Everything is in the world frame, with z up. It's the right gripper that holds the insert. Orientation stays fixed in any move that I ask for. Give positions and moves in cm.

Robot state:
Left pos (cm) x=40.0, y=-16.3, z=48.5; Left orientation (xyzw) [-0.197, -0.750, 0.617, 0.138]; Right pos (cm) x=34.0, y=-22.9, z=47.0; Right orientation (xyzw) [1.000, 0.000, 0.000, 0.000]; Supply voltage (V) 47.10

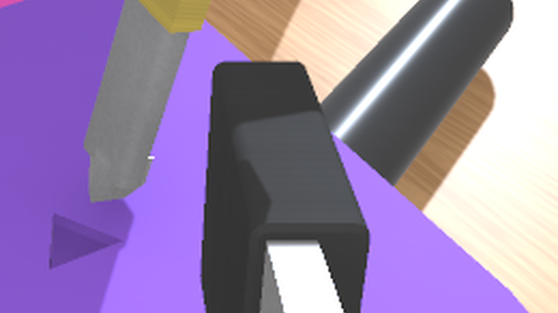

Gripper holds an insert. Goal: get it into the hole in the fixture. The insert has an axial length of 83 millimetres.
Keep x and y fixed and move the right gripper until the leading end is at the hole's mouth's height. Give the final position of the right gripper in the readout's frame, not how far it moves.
x=34.0, y=-22.9, z=46.9
